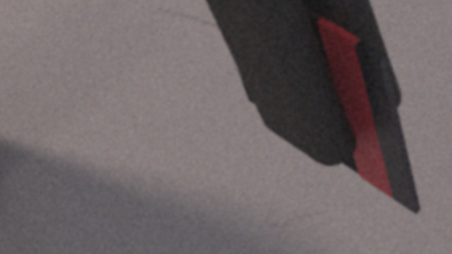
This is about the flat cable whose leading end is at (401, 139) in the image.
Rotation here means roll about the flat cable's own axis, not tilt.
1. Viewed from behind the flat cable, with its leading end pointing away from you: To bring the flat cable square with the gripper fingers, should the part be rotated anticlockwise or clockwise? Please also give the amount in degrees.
Clockwise, 6 deg
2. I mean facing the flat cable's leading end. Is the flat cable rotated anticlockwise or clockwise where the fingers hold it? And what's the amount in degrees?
Clockwise, 6 deg
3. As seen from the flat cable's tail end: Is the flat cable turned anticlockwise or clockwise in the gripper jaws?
Anticlockwise
